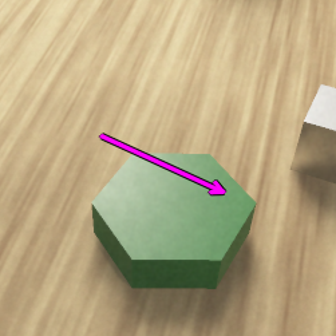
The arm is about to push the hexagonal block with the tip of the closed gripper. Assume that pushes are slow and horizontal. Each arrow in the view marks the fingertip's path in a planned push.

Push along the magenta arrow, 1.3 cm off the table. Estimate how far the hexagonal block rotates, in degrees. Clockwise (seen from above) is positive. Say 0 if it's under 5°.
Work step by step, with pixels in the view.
The push goes from [102, 136] to [222, 191].
In the view, it goes mostly right.
The center of mass is at [172, 218]. Projected to the push's height, it's at [173, 211].
The push's line passes above the center of mass.
Pushing right, above the center of mass, turns it clockwise.
Answer: 43
